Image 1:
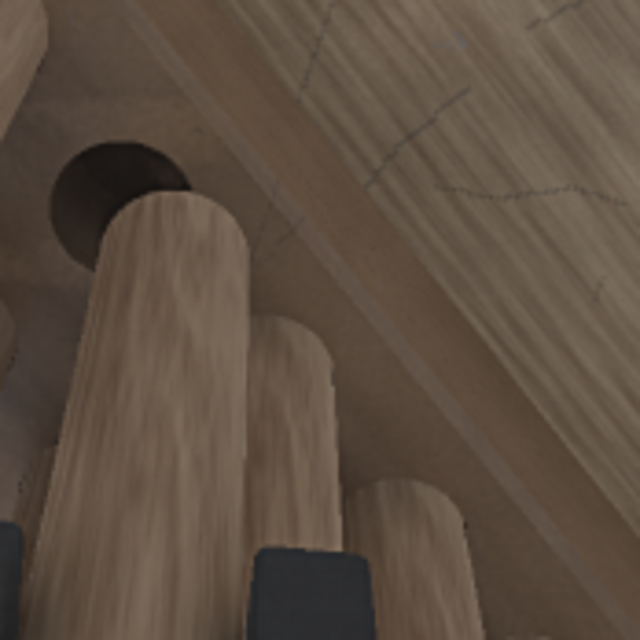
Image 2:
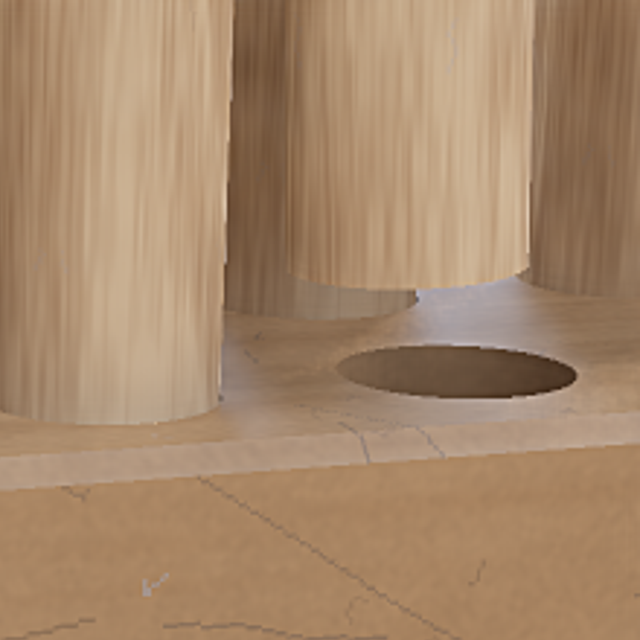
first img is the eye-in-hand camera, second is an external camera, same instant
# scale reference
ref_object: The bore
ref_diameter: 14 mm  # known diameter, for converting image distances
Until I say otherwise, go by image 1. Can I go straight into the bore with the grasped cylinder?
No. Move the grasped cylinder 5.7 mm left and 0.9 mm toward the camera. Then guide it straight in.
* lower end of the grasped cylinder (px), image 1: (174, 259)
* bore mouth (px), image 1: (122, 210)
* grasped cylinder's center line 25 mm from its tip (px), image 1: (159, 390)
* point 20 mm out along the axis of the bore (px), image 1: (101, 292)
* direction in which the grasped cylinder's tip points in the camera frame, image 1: [0.00, -0.31, 0.95]
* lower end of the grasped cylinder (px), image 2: (405, 264)
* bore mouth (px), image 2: (456, 371)
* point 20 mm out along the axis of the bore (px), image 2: (475, 29)
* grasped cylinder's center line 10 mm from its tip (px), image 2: (407, 89)
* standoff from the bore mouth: 7.2 mm
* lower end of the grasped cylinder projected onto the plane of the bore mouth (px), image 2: (399, 387)
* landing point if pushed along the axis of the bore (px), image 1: (178, 231)
